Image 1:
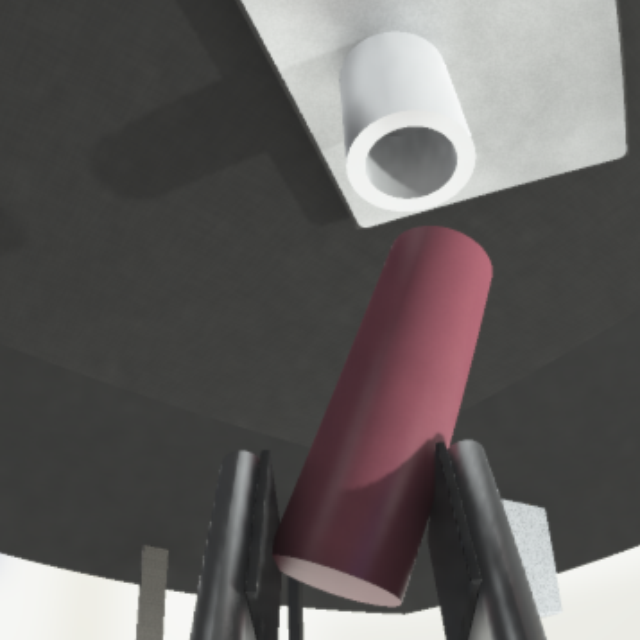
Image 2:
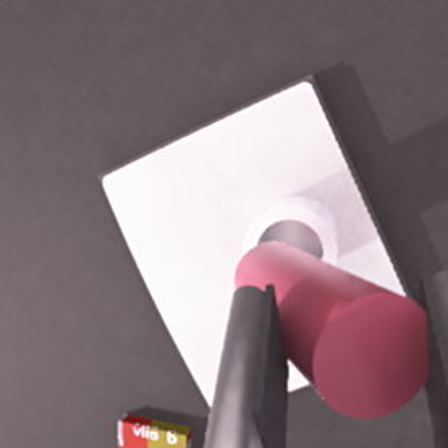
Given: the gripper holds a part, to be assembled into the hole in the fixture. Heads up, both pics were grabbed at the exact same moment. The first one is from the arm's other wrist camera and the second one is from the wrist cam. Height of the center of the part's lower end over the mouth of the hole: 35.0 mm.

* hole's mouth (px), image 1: x=411, y=164
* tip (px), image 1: x=440, y=265
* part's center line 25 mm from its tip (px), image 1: x=409, y=362
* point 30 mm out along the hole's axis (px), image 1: x=429, y=251
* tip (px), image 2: x=272, y=280
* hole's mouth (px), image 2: x=289, y=252
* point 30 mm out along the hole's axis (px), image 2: x=279, y=271
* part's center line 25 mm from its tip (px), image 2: x=298, y=300
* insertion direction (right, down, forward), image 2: [0.01, 0.00, 1.00]
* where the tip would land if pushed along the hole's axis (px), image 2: x=284, y=256
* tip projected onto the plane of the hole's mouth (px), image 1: x=418, y=160
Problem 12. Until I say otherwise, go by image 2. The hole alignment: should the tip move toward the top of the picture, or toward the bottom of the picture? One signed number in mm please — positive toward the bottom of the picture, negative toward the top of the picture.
-1
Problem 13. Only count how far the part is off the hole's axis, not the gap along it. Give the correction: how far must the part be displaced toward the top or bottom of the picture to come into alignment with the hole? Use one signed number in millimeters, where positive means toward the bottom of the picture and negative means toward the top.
-1 mm
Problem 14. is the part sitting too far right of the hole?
no
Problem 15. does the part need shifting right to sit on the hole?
yes
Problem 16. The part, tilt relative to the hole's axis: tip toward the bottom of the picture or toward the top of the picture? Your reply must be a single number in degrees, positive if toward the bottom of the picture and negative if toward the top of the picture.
2
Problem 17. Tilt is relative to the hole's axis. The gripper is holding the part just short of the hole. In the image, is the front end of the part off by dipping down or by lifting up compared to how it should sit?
down
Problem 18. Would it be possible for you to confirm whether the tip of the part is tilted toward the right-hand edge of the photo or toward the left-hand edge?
It is tilted toward the left-hand edge.
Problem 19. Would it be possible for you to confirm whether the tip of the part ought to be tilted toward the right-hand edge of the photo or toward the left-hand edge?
It ought to be tilted toward the right-hand edge.
